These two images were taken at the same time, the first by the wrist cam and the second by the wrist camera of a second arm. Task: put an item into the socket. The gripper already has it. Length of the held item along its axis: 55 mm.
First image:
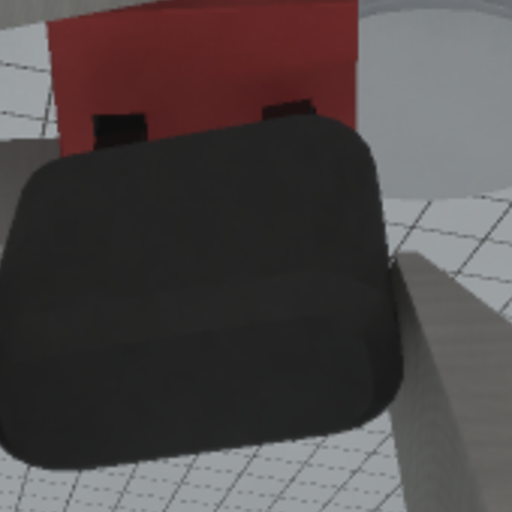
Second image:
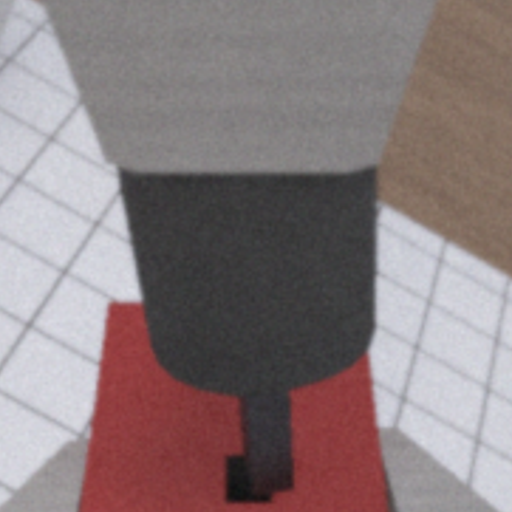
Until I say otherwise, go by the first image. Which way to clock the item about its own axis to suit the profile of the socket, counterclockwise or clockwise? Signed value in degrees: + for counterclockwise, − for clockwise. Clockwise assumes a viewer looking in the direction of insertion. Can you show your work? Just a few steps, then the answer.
Across its tip, its midline runs from (99,148) to (313,110)
Matched to the socket, that would run from (96,131) to (315,127)
So it's rolled about 10° counterclockwise
=> -10
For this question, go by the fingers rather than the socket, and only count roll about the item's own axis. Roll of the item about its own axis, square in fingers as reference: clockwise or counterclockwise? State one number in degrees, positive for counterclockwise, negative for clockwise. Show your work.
Across its tip, its midline runs from (99,148) to (313,110)
Square in the fingers, that would run from (96,130) to (315,128)
So it's rolled about 11° counterclockwise
=> 11
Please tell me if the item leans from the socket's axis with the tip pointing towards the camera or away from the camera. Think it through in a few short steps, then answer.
If it were straight, the item would be seen about 29° from end-on
It's seen about 27° from end-on
Its rear end leans 29 - 27 = 2° towards the camera, so its tip points away from the camera
=> away
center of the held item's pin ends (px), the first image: (205,129)
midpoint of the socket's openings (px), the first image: (205,126)
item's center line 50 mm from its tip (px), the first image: (185,363)
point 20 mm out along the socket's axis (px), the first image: (205,208)
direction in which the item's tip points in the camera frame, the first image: [0.04, -0.51, 0.86]
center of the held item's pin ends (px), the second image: (248,400)
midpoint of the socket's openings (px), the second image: (248,405)
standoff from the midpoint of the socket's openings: 0.7 mm
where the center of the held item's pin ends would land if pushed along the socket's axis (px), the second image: (248,405)
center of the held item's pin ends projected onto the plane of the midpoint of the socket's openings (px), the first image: (205,126)
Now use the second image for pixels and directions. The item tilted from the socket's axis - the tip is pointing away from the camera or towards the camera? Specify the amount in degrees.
away, 2°
